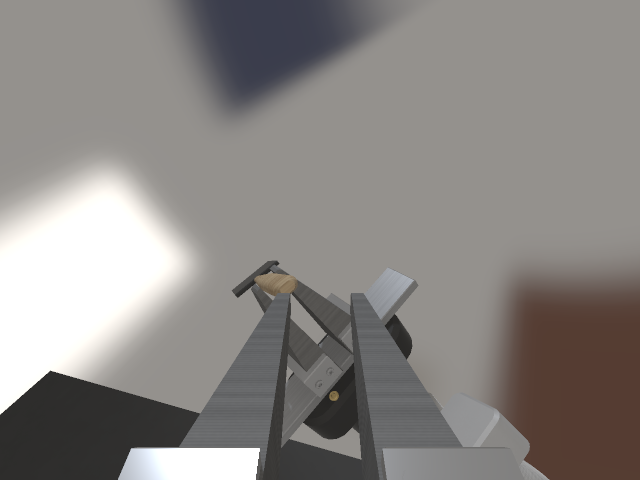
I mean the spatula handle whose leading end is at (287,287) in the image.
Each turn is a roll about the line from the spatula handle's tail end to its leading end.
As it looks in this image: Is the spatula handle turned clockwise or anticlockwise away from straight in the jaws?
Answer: clockwise
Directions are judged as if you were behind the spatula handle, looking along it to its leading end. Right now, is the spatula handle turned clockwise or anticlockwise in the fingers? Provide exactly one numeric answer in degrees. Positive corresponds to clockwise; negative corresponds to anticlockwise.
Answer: -7
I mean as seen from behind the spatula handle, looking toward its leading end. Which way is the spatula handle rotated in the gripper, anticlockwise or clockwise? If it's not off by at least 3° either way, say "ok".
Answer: anticlockwise
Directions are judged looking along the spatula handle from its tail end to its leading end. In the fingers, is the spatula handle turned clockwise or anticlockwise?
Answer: anticlockwise
